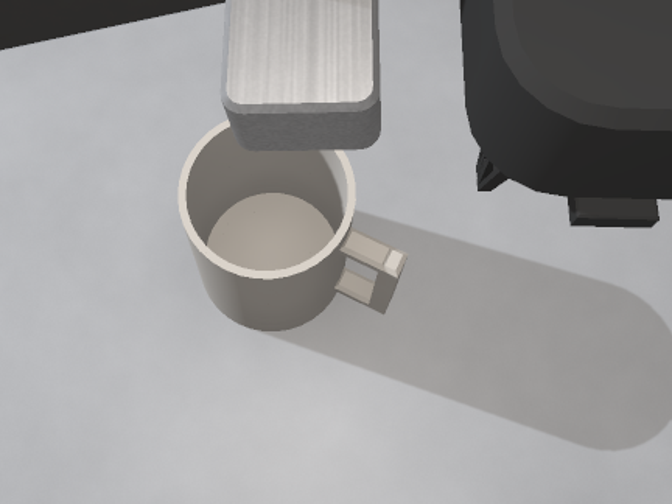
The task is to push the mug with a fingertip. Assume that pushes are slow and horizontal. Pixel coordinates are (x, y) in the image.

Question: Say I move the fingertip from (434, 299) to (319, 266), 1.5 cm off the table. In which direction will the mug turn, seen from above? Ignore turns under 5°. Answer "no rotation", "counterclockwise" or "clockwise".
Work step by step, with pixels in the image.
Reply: In the image, it goes mostly left.
The center of mass is at (281, 237). Projected to the push's height, it's at (282, 255).
The push's line passes through the center of mass.
Pushing left, through the center of mass, slides it with almost no turn.
Answer: no rotation
